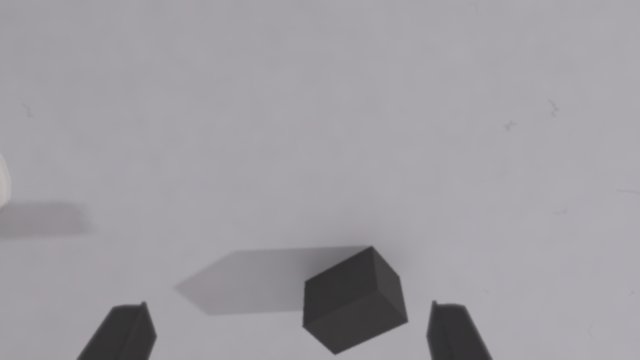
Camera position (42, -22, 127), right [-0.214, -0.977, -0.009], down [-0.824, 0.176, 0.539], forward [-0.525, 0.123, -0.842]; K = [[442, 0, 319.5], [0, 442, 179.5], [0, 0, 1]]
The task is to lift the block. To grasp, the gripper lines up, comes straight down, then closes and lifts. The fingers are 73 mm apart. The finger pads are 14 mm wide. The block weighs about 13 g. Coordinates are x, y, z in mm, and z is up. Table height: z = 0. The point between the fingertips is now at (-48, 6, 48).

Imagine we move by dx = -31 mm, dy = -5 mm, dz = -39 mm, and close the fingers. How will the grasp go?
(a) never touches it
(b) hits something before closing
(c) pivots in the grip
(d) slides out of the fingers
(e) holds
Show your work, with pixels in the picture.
Open fingertips: (233, 289) and (429, 288)
Their height above the table: 10 mm
Way in: clear.
The fingers overlap it by 13 mm from their tips.
Width at the pads: 37 mm
Once gripped, the pads press on it head-on.
Weight: about 13 g
Center of mass: (353, 300), 4 mm horizontally from the middle of where it's gripped
The pads can hold that.
Answer: e
